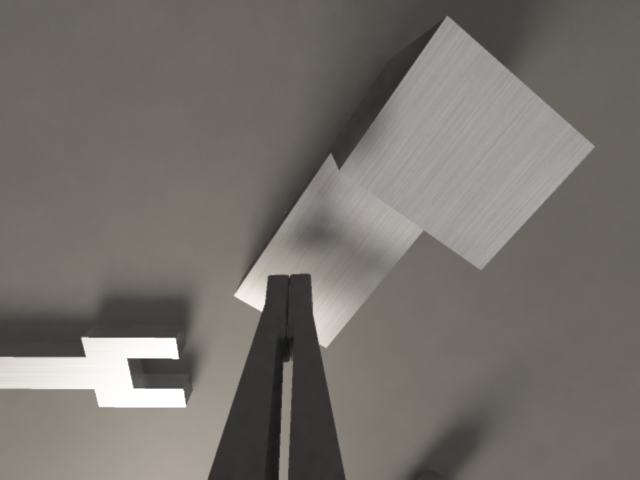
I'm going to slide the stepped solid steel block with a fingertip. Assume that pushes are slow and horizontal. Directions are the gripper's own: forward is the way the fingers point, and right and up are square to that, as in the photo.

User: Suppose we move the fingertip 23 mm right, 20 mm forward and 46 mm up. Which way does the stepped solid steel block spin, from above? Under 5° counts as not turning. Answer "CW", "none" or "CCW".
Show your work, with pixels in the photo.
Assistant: The push goes from (291, 288) to (360, 127).
In the photo, it goes mostly up.
The center of mass is at (387, 189). Projected to the push's height, it's at (391, 194).
The push's line passes left of the center of mass.
Pushing up, left of the center of mass, turns it clockwise.
Answer: CW

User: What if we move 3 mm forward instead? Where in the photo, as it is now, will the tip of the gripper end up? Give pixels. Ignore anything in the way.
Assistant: (291, 280)

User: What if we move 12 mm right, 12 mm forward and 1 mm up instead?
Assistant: (326, 259)

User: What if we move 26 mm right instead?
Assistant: (370, 285)

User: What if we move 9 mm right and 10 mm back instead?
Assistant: (319, 311)

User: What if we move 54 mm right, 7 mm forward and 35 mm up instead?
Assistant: (474, 181)
